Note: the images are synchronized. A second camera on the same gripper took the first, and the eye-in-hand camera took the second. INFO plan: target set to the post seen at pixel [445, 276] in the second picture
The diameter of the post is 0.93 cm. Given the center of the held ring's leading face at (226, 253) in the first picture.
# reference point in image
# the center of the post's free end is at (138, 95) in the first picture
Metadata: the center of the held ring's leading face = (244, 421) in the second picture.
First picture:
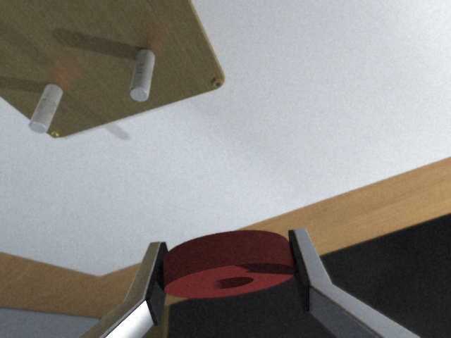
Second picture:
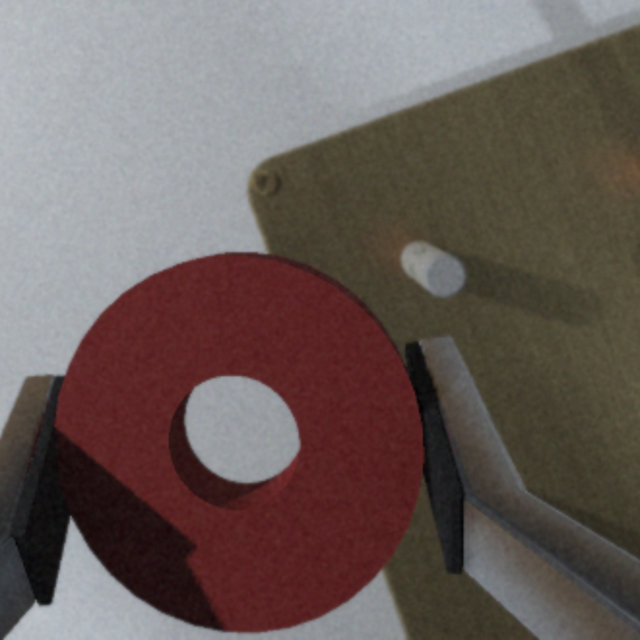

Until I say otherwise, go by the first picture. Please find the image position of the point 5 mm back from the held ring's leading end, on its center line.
(228, 269)

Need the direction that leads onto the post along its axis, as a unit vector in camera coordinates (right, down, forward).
[-0.03, -0.81, 0.58]

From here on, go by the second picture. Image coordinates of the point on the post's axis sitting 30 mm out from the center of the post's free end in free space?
(480, 298)

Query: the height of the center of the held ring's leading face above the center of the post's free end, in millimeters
83.8

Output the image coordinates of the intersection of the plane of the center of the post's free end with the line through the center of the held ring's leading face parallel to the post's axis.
(255, 303)

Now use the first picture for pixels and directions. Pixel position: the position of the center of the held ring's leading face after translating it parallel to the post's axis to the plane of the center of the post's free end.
(221, 83)

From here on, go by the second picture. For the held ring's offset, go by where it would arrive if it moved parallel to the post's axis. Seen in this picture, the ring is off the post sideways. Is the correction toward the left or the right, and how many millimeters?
Toward the right, 40.7 mm

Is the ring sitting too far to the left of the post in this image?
Yes

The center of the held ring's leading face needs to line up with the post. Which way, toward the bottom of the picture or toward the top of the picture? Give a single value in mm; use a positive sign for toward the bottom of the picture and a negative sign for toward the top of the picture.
-6.2

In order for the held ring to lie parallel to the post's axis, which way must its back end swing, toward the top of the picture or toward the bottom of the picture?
down

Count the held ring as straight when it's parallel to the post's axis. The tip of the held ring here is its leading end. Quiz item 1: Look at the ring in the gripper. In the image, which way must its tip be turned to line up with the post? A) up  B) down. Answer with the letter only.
A

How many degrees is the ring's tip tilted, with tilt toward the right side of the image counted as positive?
6°

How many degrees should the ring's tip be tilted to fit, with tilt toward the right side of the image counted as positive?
-6°

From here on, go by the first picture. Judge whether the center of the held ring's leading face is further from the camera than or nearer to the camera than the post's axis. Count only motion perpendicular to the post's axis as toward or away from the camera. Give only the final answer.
nearer

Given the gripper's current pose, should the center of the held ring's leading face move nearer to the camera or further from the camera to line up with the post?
further
